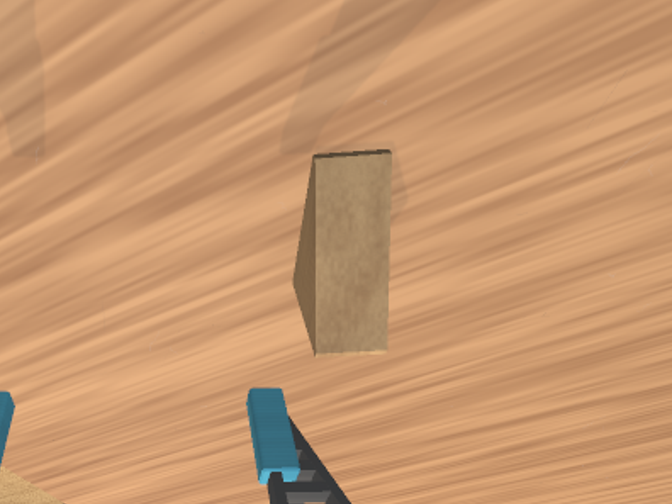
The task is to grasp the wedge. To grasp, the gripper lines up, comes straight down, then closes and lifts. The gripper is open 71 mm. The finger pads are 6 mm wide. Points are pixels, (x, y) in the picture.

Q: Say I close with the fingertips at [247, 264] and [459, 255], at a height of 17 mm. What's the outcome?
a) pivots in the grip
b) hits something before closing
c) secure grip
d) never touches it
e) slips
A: c
